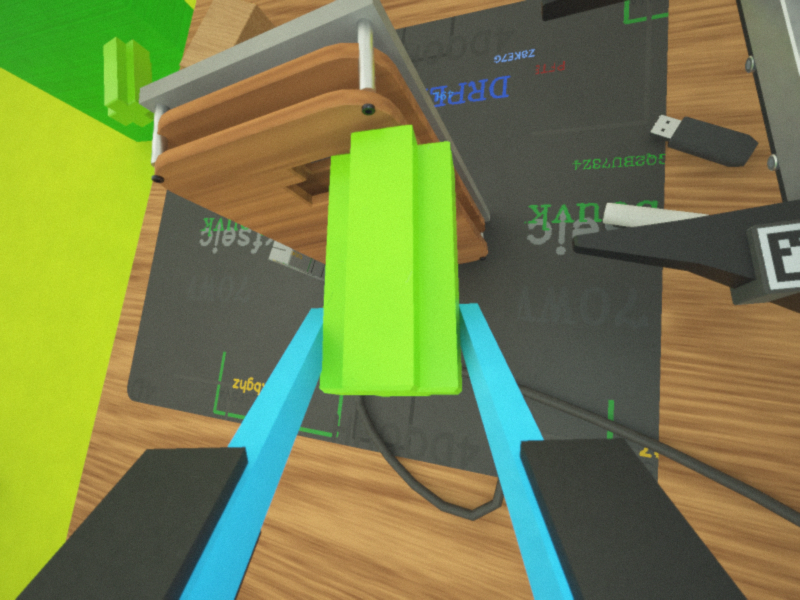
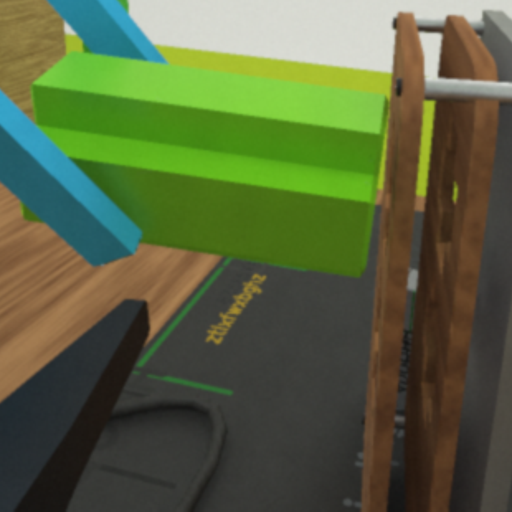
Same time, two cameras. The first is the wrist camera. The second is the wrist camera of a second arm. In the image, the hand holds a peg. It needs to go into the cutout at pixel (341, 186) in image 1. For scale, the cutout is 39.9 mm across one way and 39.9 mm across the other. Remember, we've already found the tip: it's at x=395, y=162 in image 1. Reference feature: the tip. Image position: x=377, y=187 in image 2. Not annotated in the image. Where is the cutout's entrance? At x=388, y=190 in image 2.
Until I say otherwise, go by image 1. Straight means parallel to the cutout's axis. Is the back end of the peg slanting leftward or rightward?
It slants leftward.

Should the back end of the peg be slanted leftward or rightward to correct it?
It should be slanted rightward.

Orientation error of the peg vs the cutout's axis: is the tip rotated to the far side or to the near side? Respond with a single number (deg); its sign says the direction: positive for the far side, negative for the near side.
+2.4

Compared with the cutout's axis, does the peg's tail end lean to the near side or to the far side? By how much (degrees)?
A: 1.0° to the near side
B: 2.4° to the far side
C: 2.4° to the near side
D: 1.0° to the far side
C

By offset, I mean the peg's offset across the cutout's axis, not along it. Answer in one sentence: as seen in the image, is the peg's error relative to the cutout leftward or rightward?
Its error is rightward.

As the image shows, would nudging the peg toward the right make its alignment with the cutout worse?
Yes

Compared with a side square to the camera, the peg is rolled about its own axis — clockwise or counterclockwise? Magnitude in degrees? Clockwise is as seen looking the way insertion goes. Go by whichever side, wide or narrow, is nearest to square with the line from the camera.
counterclockwise, 12.3°

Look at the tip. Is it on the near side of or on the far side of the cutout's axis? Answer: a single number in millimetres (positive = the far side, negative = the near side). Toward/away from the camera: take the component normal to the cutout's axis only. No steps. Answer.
-23.6

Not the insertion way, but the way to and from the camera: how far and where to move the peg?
23.6 mm farther from the camera

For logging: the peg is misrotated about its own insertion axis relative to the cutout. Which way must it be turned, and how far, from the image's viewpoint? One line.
counterclockwise 11.0 degrees

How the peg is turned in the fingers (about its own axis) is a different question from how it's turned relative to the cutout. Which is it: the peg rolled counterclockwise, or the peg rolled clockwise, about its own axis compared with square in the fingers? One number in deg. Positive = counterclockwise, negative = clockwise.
+9.8
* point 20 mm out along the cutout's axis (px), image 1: x=342, y=233
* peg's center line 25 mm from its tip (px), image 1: x=394, y=228
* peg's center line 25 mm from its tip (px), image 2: x=272, y=172
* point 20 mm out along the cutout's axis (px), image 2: x=317, y=184
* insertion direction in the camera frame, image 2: [1.00, 0.07, -0.05]
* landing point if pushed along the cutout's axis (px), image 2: x=392, y=188
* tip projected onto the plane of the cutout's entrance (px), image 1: x=394, y=152
